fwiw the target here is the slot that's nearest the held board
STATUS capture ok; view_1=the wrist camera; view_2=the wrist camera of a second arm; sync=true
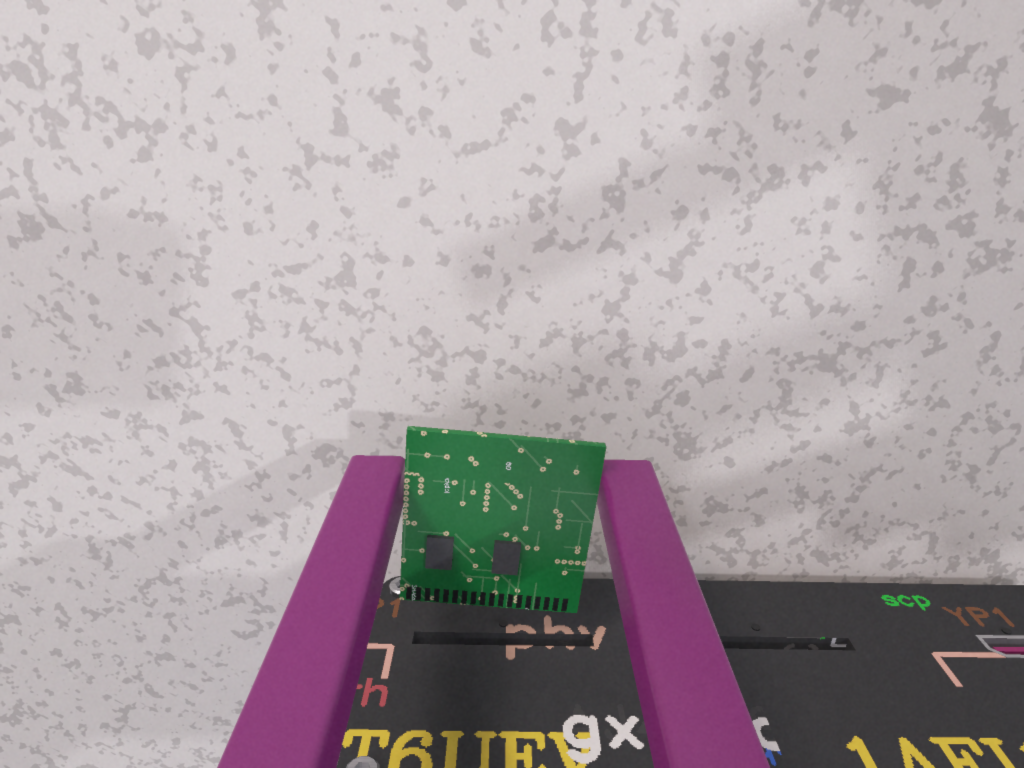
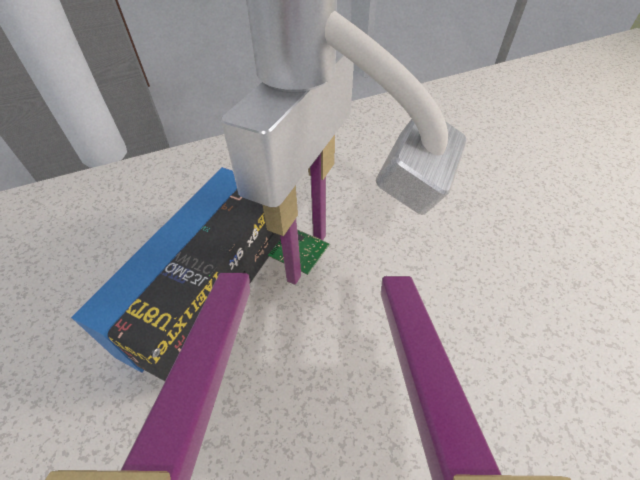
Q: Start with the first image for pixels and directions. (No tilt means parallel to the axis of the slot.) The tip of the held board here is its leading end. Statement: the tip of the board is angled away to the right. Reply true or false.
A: false

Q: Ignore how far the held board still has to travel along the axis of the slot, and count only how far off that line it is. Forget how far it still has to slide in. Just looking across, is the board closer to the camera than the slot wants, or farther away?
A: closer

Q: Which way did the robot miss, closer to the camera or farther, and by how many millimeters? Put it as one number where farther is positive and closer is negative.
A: -1.2 mm

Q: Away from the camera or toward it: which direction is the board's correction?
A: Away from the camera.

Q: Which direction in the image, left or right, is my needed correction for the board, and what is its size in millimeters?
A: Right, 3.4 mm

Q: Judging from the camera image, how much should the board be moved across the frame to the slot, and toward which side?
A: 3.4 mm toward the right

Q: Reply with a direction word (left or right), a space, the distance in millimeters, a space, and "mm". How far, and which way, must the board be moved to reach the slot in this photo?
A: right 3.4 mm
